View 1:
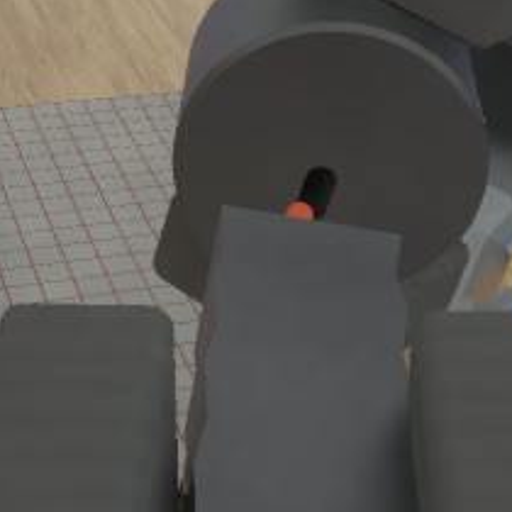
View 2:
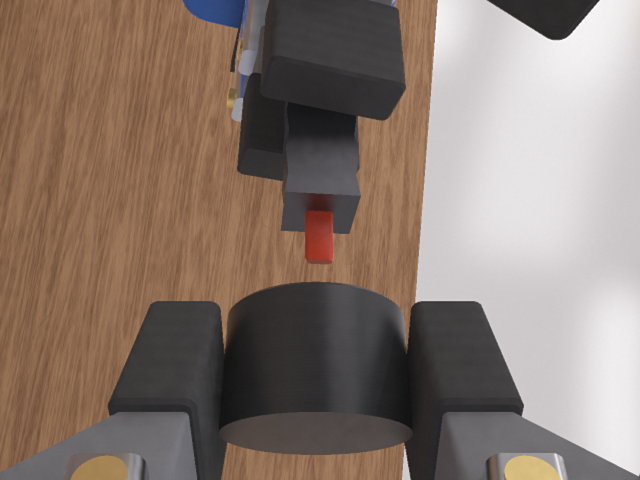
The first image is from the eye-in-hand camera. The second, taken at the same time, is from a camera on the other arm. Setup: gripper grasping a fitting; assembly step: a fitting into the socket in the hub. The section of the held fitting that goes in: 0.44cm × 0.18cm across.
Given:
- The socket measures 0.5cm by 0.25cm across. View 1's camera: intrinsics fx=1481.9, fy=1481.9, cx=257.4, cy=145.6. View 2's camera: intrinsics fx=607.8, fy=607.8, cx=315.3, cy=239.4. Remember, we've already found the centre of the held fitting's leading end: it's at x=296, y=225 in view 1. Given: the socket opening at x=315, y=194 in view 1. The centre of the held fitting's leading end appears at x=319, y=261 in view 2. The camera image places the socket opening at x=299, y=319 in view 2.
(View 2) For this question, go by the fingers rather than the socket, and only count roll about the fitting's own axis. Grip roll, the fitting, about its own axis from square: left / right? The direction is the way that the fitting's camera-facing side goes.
Left
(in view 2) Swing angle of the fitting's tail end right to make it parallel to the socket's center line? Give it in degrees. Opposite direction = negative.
0
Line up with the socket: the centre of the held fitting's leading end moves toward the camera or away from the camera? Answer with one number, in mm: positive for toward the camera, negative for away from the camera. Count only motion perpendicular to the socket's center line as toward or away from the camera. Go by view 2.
2
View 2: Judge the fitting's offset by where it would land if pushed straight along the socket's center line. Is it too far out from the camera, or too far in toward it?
Too far out from the camera, 2 mm.
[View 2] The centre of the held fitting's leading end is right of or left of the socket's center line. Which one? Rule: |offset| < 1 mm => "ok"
Right
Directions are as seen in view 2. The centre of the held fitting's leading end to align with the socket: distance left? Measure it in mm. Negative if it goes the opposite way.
3
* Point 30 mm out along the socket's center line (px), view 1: x=317, y=446
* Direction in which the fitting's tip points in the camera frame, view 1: [0.03, -0.47, 0.88]
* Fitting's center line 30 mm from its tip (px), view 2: x=317, y=111
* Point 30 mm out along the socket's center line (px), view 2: x=301, y=149
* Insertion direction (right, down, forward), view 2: [0.00, 0.87, -0.50]
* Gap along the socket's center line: 10 mm
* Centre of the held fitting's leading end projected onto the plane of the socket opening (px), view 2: x=319, y=325
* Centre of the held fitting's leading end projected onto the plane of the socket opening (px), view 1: x=297, y=155
